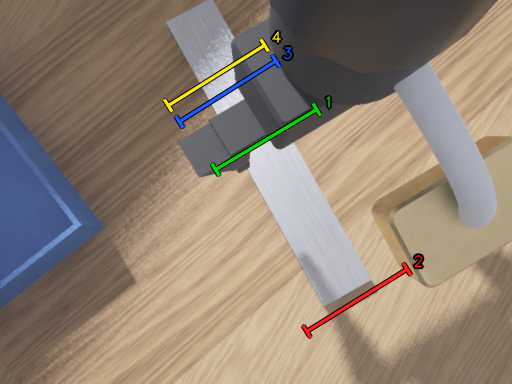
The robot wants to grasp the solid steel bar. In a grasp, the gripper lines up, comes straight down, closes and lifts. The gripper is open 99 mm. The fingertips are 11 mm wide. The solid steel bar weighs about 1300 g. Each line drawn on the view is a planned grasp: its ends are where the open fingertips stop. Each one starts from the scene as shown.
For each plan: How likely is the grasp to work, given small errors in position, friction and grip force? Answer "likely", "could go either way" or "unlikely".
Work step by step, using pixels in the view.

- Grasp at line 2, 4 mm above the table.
Open fingertips: (306, 331) and (407, 269)
Way in: clear.
Between the pads: nothing. They close 4 mm to the side of it.
Answer: unlikely

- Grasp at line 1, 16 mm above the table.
Open fingertips: (215, 169) and (316, 109)
Way in: clear.
Between the pads: nothing. They close 3 mm short of it.
Answer: unlikely
